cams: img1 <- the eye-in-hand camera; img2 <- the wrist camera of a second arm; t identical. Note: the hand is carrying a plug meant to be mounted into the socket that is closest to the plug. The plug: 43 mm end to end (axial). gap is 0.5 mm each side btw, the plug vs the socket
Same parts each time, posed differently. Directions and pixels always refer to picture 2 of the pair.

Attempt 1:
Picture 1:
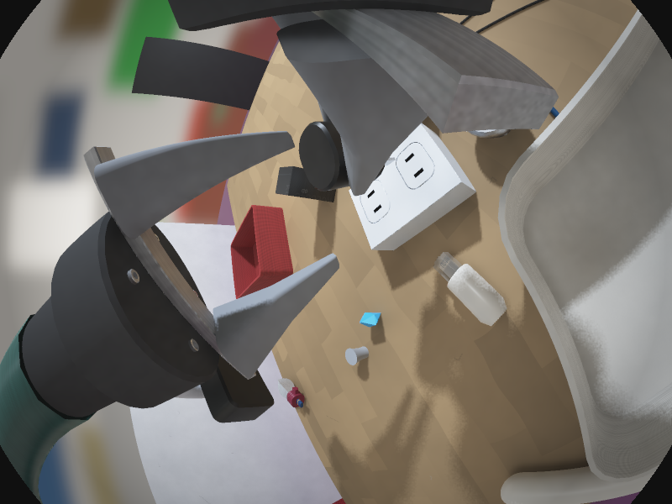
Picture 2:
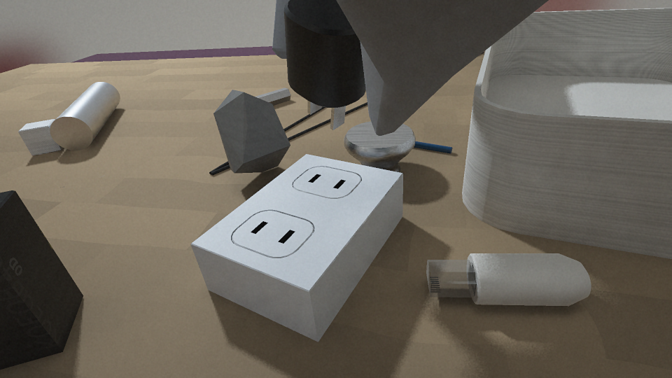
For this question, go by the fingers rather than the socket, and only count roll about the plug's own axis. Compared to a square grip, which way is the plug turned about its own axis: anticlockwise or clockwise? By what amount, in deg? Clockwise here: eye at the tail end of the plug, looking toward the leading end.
clockwise, 16°
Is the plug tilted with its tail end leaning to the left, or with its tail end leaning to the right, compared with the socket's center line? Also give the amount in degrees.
right, 6°
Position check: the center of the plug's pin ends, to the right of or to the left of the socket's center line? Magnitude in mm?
right, 2.3 mm
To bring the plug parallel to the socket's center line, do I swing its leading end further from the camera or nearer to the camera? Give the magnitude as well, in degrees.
nearer, 19°
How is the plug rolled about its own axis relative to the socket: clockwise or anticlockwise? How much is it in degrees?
clockwise, 14°
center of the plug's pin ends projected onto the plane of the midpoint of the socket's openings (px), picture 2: x=332, y=180

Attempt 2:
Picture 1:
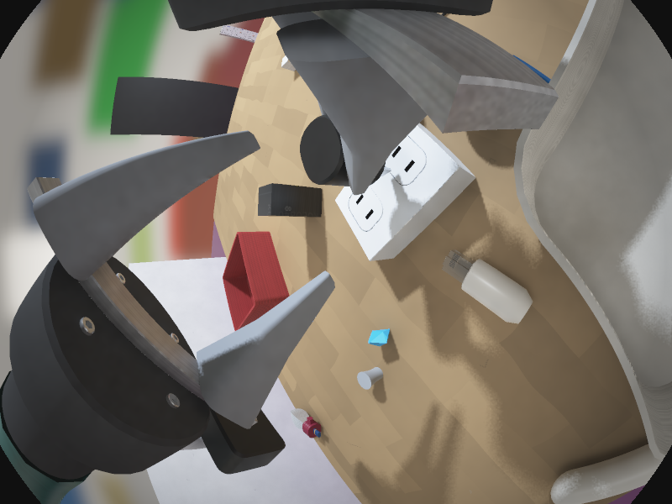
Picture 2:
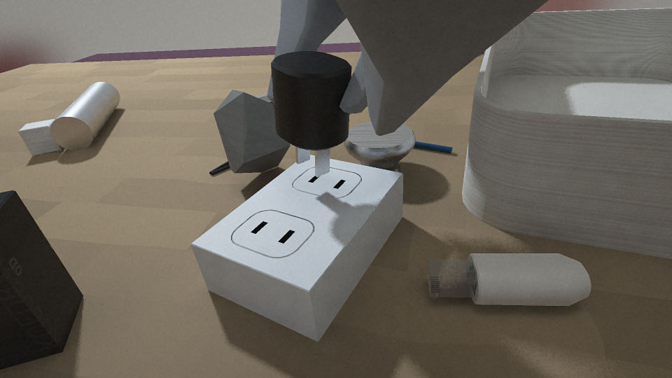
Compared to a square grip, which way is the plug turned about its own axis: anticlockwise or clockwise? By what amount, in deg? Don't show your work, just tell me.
clockwise, 10°
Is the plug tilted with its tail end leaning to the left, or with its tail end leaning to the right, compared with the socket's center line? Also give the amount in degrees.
right, 6°
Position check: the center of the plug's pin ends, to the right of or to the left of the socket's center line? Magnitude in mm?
left, 5.4 mm
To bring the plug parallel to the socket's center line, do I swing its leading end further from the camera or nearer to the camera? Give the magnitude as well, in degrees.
nearer, 3°
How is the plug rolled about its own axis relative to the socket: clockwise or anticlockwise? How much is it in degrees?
clockwise, 19°
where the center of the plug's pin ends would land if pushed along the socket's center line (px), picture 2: x=315, y=188

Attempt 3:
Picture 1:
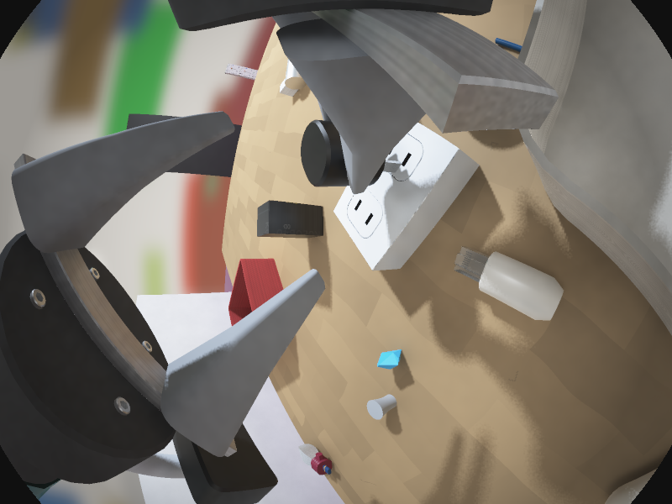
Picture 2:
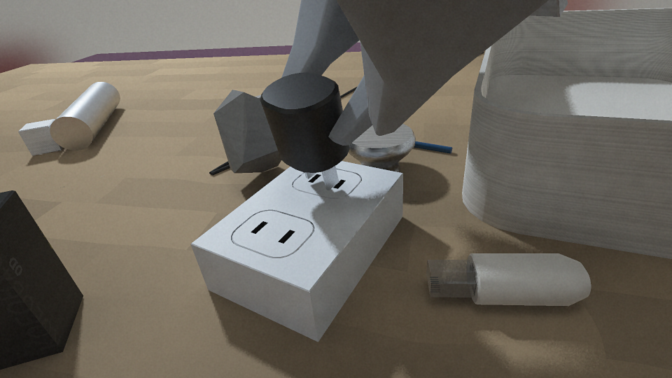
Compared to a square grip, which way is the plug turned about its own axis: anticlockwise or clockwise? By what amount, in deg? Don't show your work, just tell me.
anticlockwise, 1°
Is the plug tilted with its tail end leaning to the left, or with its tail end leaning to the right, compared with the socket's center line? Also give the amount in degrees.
left, 6°
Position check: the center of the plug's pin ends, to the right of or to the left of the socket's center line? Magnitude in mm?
left, 1.9 mm
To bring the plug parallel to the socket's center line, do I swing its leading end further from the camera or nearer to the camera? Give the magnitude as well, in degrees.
nearer, 10°
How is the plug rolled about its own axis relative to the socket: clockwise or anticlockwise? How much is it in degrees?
clockwise, 16°
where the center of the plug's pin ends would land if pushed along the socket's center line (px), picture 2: x=323, y=185

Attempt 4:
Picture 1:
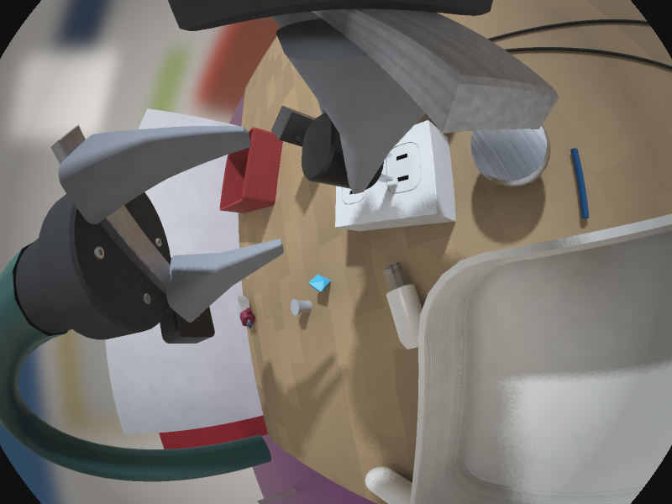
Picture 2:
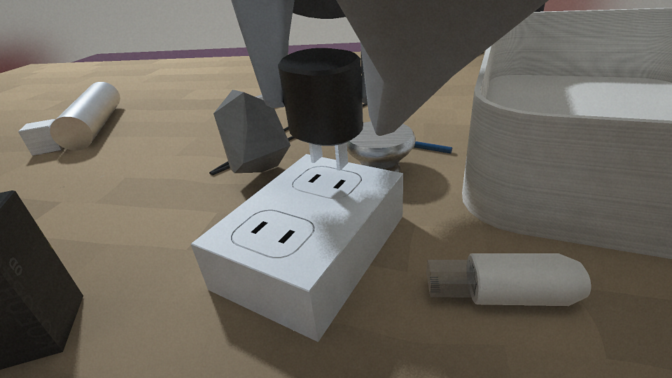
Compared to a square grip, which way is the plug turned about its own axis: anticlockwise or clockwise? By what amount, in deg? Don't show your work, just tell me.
clockwise, 29°
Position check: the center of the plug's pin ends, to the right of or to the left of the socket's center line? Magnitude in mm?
right, 2.0 mm
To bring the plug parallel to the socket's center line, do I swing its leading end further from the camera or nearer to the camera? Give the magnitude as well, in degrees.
nearer, 4°
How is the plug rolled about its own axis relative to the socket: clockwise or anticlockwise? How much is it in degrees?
clockwise, 3°
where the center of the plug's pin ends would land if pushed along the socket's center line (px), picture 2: x=331, y=184

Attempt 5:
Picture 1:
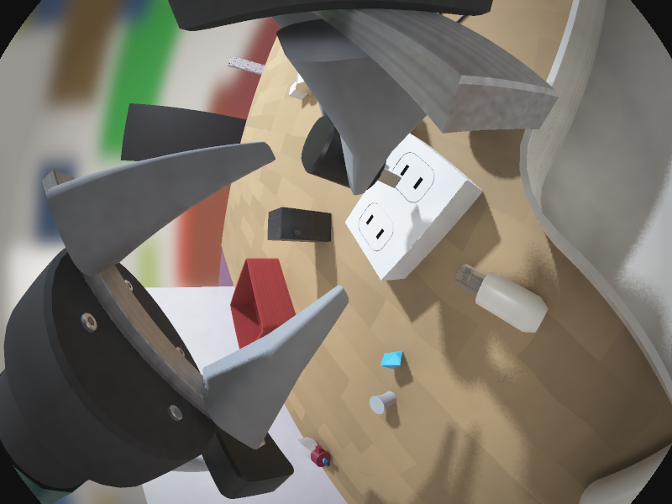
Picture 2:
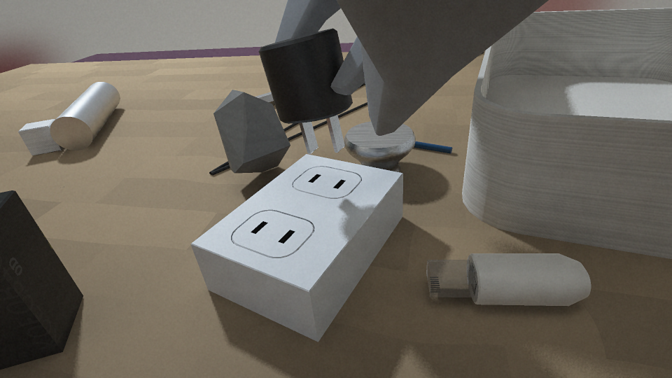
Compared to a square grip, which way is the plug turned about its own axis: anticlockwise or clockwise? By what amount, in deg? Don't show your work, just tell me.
anticlockwise, 19°
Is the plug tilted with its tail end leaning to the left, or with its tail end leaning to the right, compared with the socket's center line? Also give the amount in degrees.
left, 8°
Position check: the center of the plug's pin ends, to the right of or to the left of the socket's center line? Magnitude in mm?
right, 1.2 mm
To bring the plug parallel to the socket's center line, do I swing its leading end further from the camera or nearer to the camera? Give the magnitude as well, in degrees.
further, 8°
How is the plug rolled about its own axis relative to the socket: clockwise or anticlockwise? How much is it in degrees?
anticlockwise, 4°
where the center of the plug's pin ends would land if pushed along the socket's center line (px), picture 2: x=330, y=186

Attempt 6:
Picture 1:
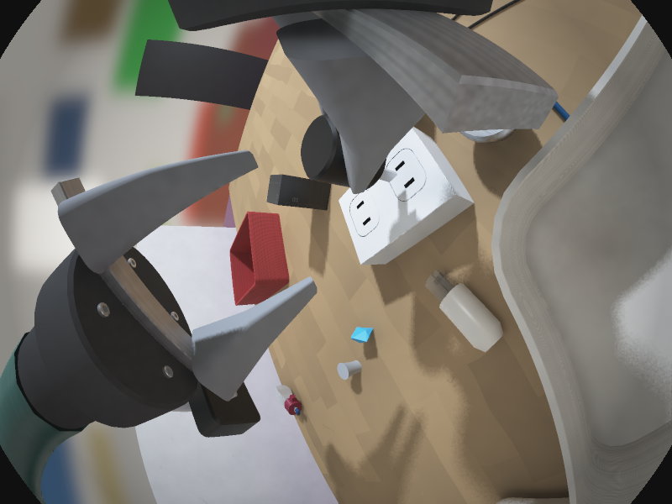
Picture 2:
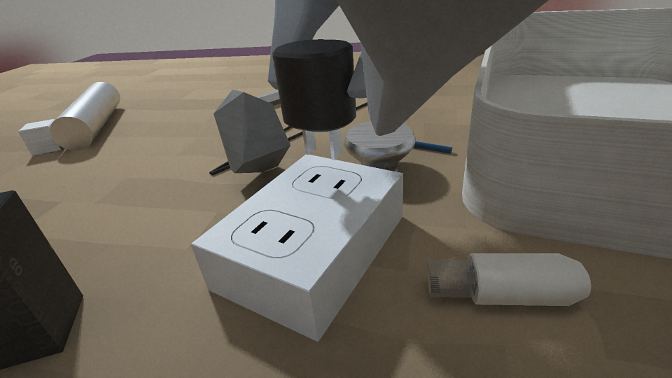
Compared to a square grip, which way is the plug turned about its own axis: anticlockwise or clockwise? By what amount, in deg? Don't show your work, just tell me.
0°
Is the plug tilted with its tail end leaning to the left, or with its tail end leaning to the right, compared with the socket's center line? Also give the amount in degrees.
0°
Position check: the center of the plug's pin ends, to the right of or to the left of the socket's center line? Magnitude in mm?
0.0 mm
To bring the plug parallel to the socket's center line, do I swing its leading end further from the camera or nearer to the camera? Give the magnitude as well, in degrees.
0°
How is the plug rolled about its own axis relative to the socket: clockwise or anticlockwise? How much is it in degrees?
0°
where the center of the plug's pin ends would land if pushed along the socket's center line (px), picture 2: x=326, y=181
